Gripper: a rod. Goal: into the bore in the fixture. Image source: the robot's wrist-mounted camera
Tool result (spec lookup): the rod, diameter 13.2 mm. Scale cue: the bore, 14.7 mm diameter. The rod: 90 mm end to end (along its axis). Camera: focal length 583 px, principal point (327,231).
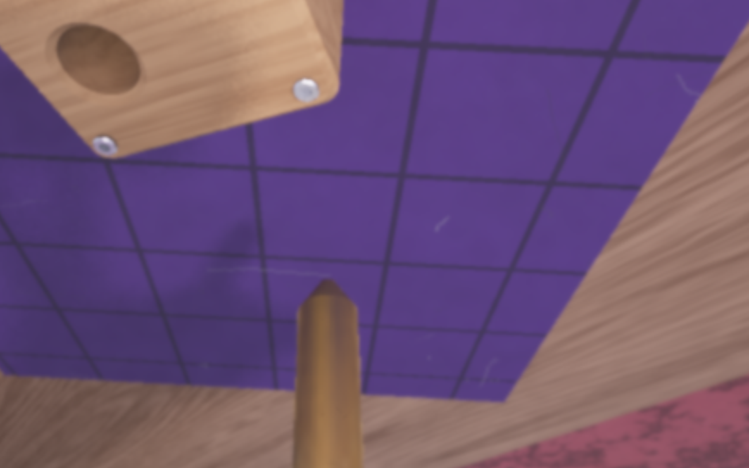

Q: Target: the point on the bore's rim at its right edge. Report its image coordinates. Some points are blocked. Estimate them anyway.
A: (138,77)
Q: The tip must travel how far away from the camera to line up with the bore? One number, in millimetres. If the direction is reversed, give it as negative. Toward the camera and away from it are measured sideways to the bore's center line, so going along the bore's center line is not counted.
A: -36.9
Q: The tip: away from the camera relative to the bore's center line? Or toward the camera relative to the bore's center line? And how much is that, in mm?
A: Away, 36.9 mm
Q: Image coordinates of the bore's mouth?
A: (96,66)
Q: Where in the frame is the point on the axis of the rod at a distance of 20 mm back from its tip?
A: (327,360)
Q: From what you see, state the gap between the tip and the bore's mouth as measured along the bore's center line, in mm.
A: 10.4 mm
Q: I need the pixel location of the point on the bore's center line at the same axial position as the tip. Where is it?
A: (77,104)
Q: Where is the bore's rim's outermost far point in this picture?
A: (97,98)
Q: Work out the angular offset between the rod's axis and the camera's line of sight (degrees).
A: 54°
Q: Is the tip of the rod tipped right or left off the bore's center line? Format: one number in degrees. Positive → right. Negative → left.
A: -2
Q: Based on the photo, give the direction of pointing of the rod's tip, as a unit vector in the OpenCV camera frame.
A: [0.00, -0.76, 0.65]
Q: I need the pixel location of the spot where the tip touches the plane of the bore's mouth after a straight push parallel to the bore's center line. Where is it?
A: (329,247)
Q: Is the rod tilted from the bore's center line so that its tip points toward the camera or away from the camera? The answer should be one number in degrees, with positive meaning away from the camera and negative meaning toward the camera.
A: 2
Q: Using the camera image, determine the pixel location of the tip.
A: (327,283)
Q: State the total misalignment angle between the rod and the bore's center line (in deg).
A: 3°
